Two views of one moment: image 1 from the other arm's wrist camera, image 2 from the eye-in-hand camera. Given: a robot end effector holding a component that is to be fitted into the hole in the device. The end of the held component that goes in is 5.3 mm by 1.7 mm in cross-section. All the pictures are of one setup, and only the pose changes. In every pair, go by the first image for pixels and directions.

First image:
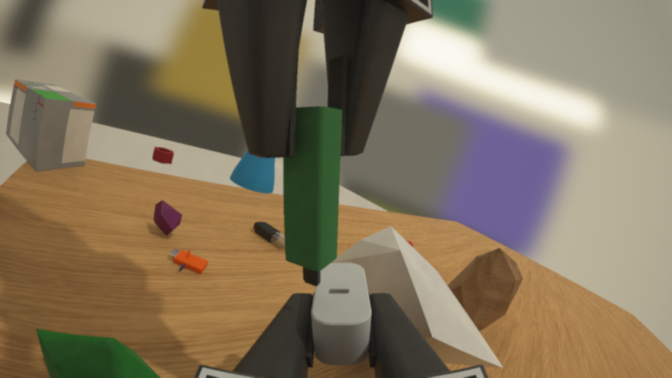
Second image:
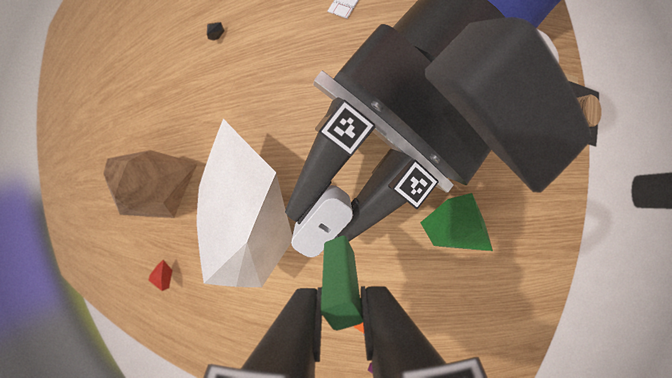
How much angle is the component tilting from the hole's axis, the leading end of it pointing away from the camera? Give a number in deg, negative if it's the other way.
2
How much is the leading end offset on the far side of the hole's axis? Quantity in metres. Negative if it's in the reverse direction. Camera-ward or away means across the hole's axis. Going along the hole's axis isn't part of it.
-0.0001
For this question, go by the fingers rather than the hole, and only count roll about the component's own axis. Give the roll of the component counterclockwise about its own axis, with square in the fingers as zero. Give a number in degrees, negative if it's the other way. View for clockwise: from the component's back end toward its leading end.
22
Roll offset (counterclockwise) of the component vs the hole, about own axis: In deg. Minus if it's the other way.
-28
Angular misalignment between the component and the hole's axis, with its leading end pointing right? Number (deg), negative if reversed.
-2
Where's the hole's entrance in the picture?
(338, 290)
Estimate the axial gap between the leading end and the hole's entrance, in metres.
0.0029 m

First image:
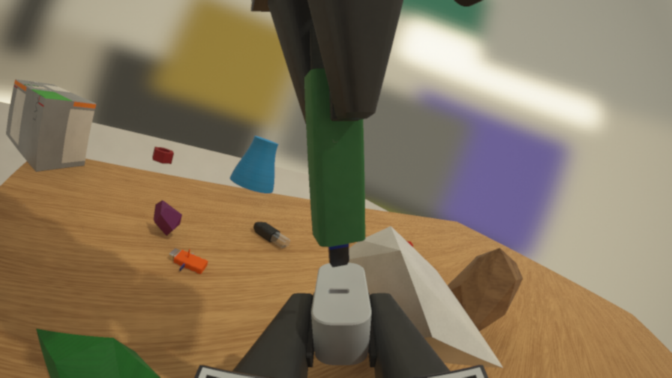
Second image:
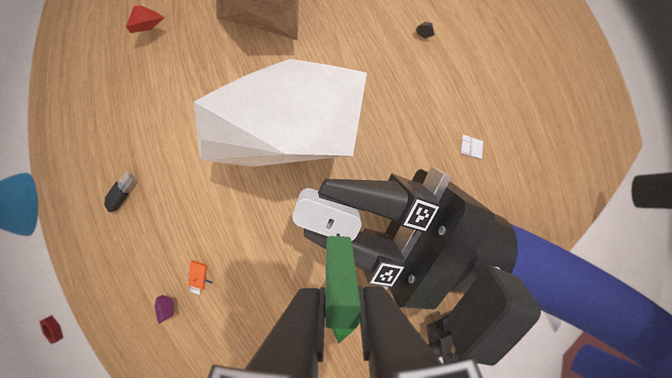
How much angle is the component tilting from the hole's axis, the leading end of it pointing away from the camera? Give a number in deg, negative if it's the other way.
1
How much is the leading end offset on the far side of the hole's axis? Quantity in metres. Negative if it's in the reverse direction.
-0.0039
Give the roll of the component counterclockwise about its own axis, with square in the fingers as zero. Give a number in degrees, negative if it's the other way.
-5
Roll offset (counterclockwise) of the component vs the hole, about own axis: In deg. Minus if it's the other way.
18
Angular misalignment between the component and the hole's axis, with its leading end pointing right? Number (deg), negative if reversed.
2
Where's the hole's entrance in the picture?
(338, 290)
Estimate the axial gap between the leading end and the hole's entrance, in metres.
0.0107 m

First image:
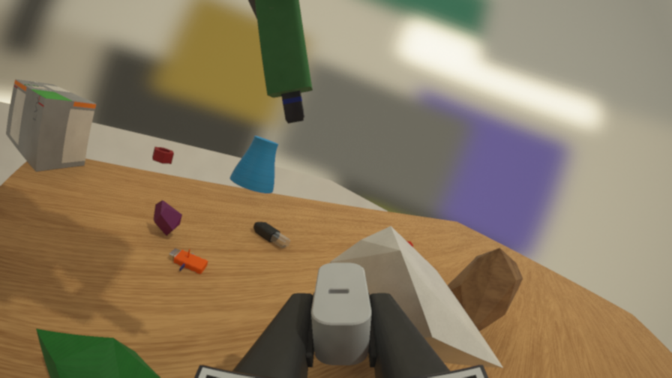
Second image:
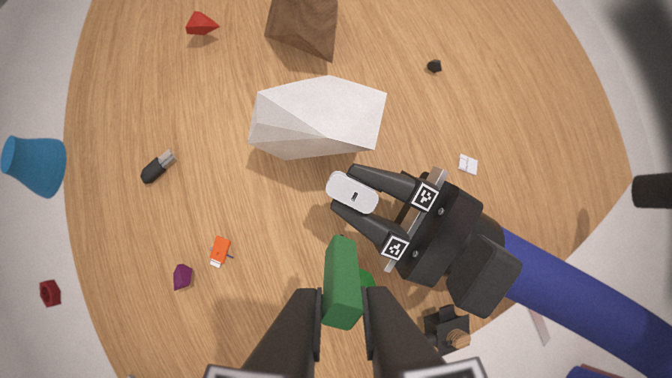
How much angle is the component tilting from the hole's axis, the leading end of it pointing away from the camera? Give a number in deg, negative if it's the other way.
4
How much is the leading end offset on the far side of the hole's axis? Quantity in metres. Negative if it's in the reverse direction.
0.0057
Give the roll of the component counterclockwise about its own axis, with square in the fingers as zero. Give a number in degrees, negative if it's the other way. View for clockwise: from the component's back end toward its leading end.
-25
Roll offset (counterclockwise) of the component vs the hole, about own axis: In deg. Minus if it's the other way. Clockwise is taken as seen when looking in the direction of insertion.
3
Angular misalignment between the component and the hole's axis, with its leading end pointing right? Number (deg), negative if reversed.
9
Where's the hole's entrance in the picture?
(338, 290)
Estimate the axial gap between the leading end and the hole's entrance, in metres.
0.0478 m

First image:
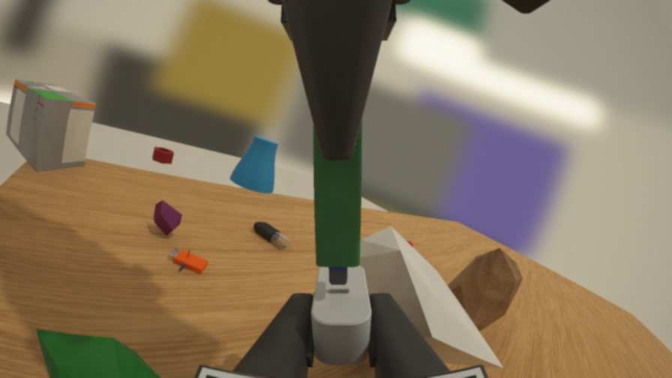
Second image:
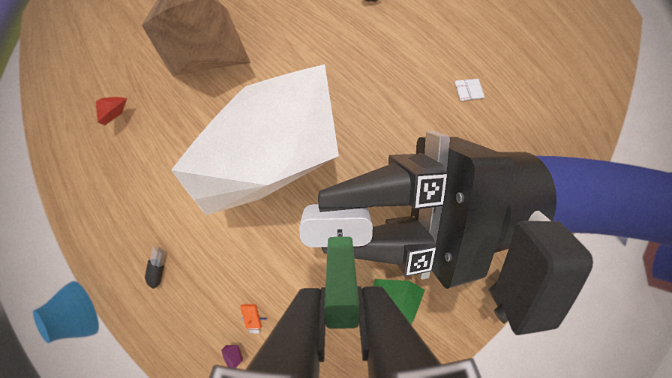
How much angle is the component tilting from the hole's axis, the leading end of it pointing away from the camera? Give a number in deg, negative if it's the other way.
0
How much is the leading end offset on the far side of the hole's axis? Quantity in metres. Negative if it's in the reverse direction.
0.0000
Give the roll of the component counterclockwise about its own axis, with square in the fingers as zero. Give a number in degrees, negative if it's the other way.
0
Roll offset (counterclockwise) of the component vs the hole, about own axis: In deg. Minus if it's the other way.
0
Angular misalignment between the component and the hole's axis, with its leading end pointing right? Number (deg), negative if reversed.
0
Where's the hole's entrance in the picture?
(338, 290)
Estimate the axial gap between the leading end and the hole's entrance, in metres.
0.0025 m

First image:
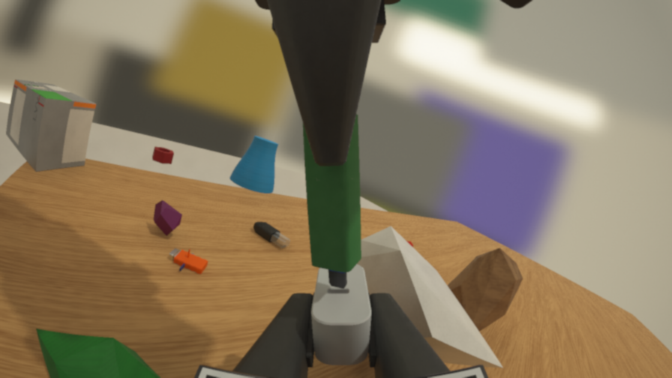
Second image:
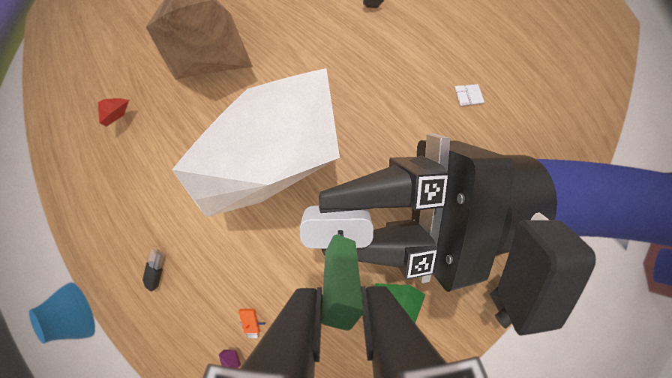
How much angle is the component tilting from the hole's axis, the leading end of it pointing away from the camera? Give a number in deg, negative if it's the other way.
0
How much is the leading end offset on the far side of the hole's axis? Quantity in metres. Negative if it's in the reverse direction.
0.0002
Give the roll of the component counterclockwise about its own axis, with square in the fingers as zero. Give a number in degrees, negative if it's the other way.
-25
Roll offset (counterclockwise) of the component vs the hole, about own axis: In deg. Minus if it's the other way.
-25
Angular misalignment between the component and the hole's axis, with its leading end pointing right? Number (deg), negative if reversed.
2
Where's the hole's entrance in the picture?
(338, 290)
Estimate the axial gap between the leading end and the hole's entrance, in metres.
0.0015 m
